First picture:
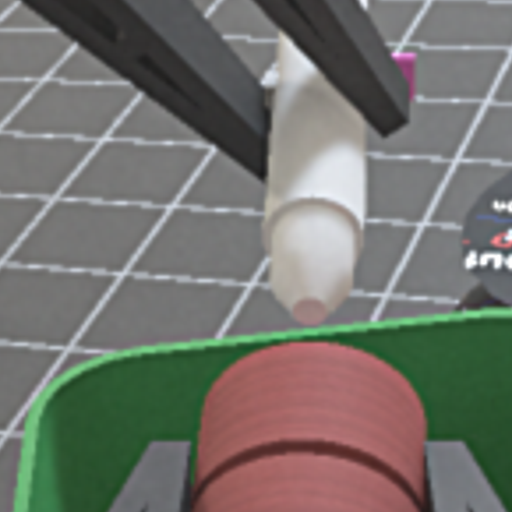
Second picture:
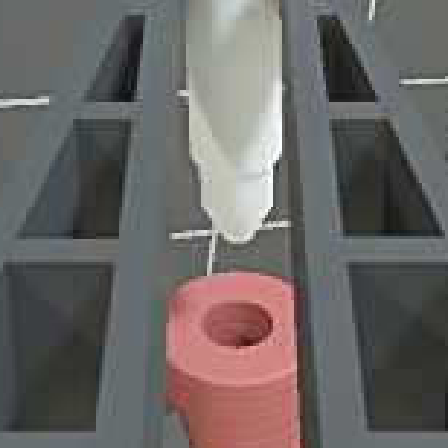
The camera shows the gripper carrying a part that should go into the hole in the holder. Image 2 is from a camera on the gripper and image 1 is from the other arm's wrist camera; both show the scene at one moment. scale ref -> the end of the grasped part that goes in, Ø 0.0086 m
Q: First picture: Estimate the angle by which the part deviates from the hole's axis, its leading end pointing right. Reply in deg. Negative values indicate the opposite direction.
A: 1

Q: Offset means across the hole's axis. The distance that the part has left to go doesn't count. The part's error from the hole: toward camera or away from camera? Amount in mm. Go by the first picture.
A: Toward camera, 1 mm.

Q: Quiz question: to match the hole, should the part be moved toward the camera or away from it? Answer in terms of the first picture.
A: Away from it
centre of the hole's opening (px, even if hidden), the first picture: (313,424)
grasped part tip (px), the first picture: (309,311)
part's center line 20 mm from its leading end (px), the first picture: (315,195)
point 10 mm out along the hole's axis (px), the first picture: (318,354)
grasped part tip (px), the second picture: (237,234)
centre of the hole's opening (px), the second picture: (237,323)
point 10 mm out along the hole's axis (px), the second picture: (237,259)
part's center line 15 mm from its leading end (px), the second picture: (235,128)
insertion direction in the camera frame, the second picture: [0.00, 0.90, 0.44]
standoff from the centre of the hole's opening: 15 mm
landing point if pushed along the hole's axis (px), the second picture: (237,333)
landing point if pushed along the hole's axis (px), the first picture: (302,412)
